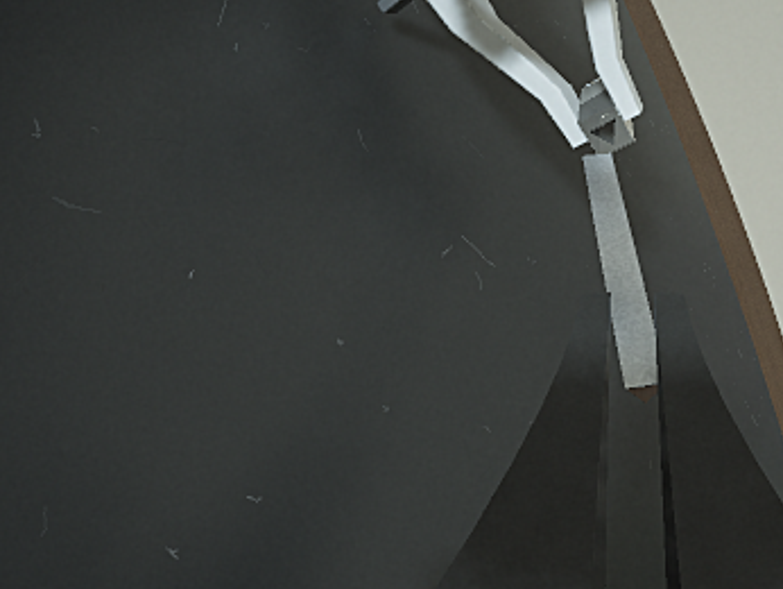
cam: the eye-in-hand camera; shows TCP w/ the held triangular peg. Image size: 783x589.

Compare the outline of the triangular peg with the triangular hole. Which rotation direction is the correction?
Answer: Counterclockwise

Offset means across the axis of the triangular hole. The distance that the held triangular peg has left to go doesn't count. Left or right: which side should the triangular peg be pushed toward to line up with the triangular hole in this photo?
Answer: right

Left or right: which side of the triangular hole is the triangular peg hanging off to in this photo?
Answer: left

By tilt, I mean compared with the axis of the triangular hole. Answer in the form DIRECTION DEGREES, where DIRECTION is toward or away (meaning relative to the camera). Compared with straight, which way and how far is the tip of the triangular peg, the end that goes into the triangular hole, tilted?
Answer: toward 11

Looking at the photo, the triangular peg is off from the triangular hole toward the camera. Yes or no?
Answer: No

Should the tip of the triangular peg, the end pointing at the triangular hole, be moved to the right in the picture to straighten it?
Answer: Yes
